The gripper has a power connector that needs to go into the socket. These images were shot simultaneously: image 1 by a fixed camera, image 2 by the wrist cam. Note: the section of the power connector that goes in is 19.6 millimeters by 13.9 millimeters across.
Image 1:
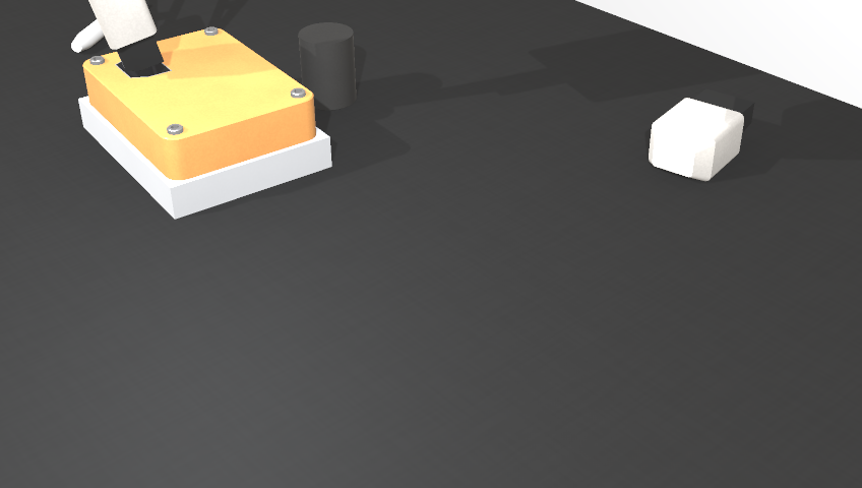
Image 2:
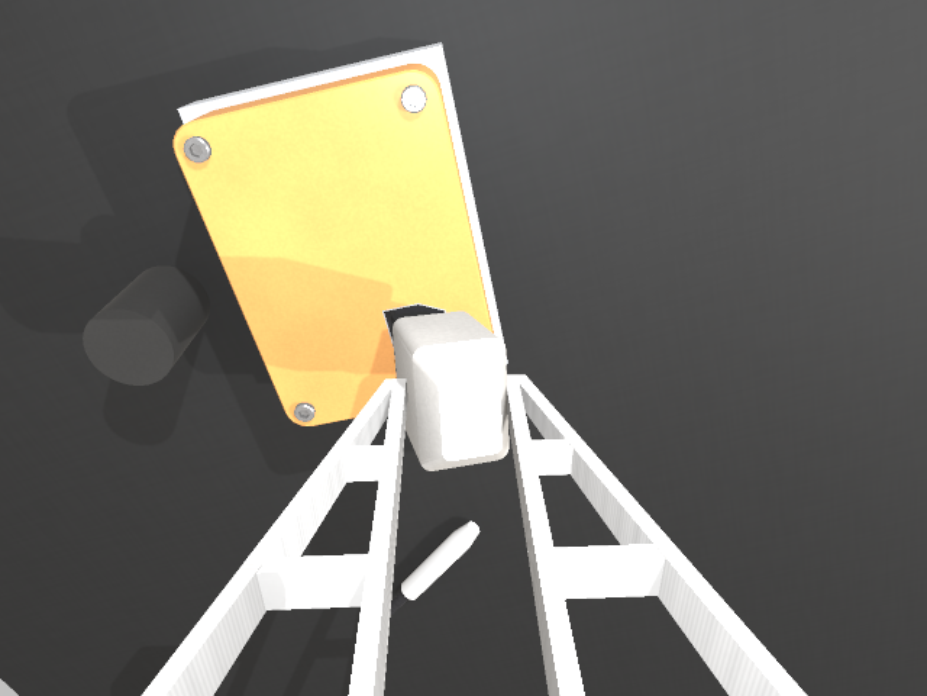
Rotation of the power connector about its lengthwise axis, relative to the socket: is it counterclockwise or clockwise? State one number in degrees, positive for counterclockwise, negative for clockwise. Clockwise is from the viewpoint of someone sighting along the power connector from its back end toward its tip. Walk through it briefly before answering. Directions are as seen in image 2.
Across its tip, its midline runs from [394, 354] to [450, 347]
Matched to the socket, that would run from [395, 359] to [449, 342]
So it's rolled about 11° clockwise
Final answer: -11

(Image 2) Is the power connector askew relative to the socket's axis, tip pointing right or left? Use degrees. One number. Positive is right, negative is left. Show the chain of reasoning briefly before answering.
Tip at [422, 350]
30 mm back along its center line: [452, 391]
If it were straight, that would be at [418, 423]
The difference has a component of 31.5 px right
At about 5.01 px/mm, that's 31.5 / 5.01 = 6.3 mm
Its back end leans asin(6.3 / 30) = 12° that way, so its tip points left
Final answer: -12

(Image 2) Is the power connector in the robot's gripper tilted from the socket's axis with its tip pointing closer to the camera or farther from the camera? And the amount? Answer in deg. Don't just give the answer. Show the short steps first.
Tip at [422, 350]
30 mm back along its center line: [452, 391]
If it were straight, that would be at [418, 423]
The difference has a component of 30.0 px closer to the camera
At about 4.17 px/mm, that's 30.0 / 4.17 = 7.2 mm
Its back end leans asin(7.2 / 30) = 14° that way, so its tip points farther from the camera
Final answer: farther, 14°
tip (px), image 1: [139, 54]
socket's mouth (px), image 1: [141, 66]
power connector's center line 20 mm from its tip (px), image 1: [121, 11]
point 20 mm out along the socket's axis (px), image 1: [133, 15]
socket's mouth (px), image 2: [422, 341]
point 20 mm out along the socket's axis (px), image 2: [419, 384]
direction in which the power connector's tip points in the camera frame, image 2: [-0.26, -0.26, 0.93]
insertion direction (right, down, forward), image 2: [-0.03, -0.48, 0.88]
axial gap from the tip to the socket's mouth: 4.9 mm
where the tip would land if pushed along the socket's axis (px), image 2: [423, 341]
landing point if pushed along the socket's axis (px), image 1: [141, 66]
